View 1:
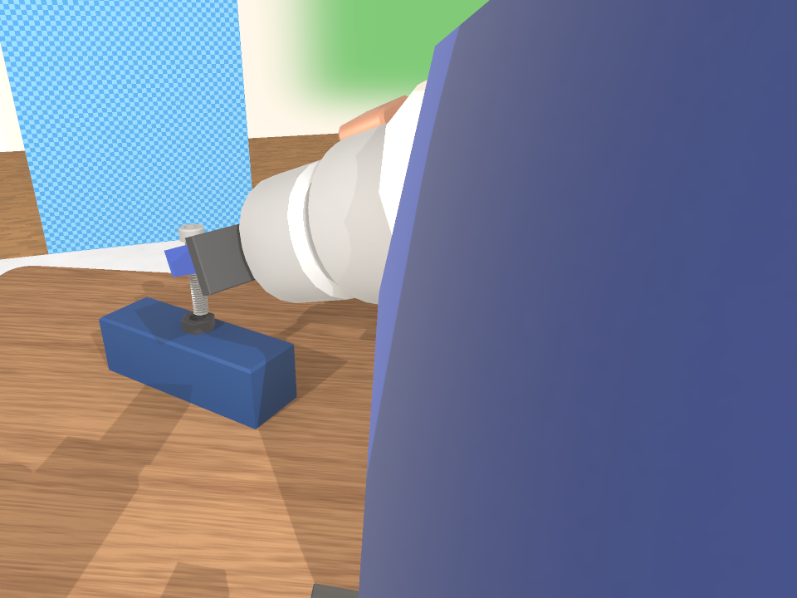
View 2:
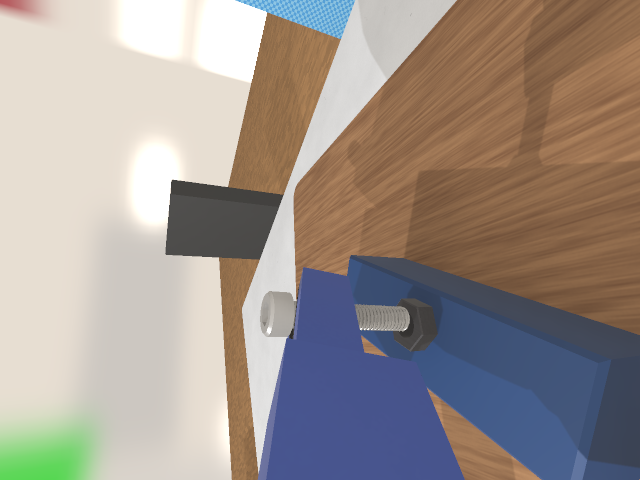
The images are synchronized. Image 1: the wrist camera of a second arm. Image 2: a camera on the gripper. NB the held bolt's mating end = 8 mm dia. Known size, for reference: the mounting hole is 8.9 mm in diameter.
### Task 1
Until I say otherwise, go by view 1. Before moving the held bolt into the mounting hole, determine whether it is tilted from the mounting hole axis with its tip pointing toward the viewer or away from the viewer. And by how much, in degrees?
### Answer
toward, 3 deg

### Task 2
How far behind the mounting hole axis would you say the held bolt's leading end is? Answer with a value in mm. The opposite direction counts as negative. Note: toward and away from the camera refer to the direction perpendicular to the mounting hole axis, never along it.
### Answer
1.0
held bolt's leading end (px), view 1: (201, 312)
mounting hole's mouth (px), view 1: (197, 316)
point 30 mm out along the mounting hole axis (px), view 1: (190, 263)
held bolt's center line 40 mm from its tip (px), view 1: (192, 239)
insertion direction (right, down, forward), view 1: [-0.02, 0.90, 0.43]
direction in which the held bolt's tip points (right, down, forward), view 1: [-0.01, 0.93, 0.37]
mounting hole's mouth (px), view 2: (404, 324)
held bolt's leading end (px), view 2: (402, 318)
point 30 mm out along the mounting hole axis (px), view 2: (324, 327)
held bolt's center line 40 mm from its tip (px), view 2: (287, 314)
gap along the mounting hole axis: 1.8 mm
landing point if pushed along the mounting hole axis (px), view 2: (407, 318)
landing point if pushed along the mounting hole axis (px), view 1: (201, 315)
